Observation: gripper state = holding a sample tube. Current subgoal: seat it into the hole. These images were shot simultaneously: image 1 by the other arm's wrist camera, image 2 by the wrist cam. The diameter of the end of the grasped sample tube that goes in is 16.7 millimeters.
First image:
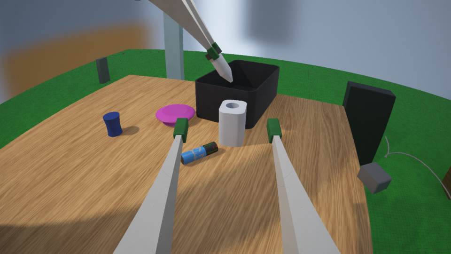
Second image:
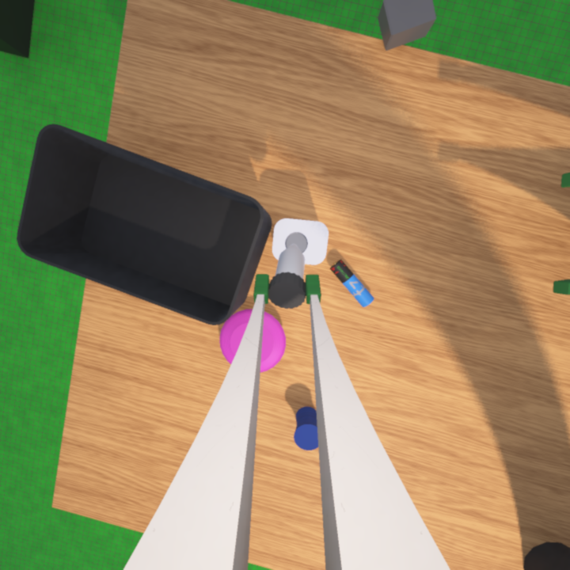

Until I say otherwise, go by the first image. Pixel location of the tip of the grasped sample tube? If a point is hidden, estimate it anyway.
[231, 81]
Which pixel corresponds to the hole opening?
[232, 105]
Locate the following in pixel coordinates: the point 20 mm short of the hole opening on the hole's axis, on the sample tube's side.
[233, 91]
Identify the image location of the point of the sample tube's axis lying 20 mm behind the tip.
[223, 69]
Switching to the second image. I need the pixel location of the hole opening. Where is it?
[296, 243]
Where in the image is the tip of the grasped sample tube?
[293, 246]
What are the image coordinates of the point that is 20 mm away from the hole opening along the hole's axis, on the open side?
[296, 243]
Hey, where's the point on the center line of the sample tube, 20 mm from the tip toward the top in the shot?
[291, 264]
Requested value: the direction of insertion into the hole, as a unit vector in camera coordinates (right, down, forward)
[0.05, -0.14, 0.99]
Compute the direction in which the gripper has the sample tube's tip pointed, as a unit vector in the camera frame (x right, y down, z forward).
[0.11, -0.67, 0.73]
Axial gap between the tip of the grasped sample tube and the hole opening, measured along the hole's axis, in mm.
33.6 mm
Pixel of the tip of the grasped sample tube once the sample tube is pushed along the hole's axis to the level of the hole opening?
[294, 246]
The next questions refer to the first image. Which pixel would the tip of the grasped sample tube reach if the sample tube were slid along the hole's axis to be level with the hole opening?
[230, 104]
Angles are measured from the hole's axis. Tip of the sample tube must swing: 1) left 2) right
1
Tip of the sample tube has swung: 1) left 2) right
2
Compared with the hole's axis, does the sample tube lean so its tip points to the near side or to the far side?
Near side
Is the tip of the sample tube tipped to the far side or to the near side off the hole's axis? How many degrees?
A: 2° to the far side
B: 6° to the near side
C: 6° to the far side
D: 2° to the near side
B
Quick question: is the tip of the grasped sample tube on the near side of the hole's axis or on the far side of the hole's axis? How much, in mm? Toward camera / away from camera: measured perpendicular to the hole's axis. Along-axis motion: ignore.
1.5 mm to the far side
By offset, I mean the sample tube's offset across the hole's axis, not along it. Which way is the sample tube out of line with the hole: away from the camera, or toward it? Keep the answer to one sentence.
It is out of line away from the camera.
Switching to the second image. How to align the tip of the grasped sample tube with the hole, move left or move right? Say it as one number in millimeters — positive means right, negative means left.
1.4
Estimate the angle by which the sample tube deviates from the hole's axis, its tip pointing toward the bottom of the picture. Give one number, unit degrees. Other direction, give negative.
-34
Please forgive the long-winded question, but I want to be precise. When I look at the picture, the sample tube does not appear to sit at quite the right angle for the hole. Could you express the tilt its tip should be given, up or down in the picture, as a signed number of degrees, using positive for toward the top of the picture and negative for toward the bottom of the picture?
-34°
